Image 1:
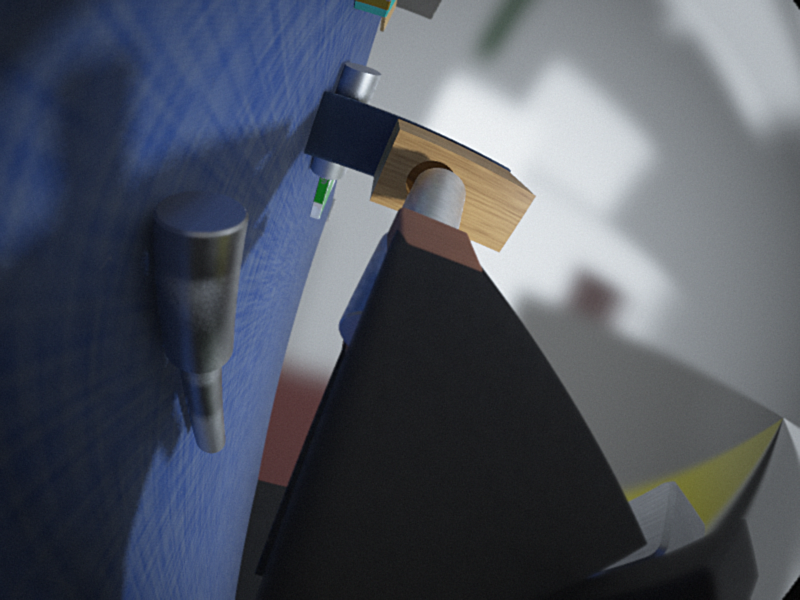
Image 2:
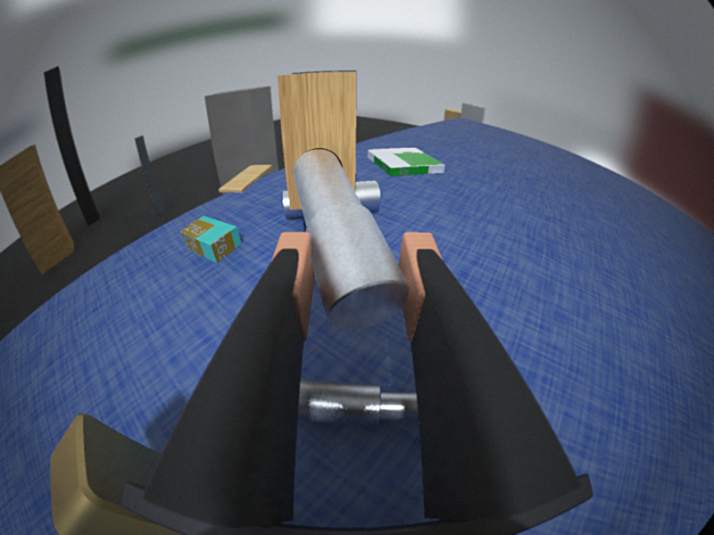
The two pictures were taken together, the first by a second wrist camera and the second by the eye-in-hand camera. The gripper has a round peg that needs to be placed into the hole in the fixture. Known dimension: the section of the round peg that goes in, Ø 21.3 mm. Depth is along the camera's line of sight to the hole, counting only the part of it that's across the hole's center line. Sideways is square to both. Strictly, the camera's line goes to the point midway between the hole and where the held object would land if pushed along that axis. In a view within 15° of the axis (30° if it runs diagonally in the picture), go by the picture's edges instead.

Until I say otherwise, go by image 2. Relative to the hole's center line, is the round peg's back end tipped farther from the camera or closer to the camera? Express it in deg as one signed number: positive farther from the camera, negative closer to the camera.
6
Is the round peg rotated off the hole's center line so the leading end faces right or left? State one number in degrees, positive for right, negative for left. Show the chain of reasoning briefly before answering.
Leading end at (316, 170)
50 mm back along its center line: (347, 249)
If it were straight, that would be at (299, 228)
The difference has a component of 53.6 px right
At about 3.25 px/mm, that's 53.6 / 3.25 = 16.5 mm
Its back end leans asin(16.5 / 50) = 19° that way, so its leading end points left
So: -19
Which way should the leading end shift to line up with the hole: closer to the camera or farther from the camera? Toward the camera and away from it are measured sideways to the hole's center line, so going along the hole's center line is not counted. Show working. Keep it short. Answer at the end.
Image 2: leading end at (316, 170), hole at (319, 169)
Image 1: leading end at (439, 191), hole at (431, 185)
Let g be the gap along the axis, d the offset away from image 2's camera, and s the offset to the right in image 2
s ≈ -1.4 mm
In image 2 it looks 0.6 mm out along the axis: 0.35 g + 0.94 d + 0.01 s = 0.6
In image 1 it looks 3.6 mm out along the axis: 0.34 g - 0.83 d + 0.44 s = 3.6
Solving: g = 7.3 mm, d = -2.1 mm
So: Farther
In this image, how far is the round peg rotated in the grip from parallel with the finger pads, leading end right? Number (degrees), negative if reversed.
-16
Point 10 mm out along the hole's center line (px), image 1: (434, 193)
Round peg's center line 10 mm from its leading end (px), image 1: (435, 204)
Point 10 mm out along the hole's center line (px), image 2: (317, 177)
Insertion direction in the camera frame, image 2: [0.00, -0.63, 0.78]
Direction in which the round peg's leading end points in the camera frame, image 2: [-0.28, -0.74, 0.61]
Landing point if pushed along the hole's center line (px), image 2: (318, 164)
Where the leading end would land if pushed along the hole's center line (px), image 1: (437, 185)
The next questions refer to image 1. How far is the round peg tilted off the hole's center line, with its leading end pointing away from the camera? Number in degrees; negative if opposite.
-3
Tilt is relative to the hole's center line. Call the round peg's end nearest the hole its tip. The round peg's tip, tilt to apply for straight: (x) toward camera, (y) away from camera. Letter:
y
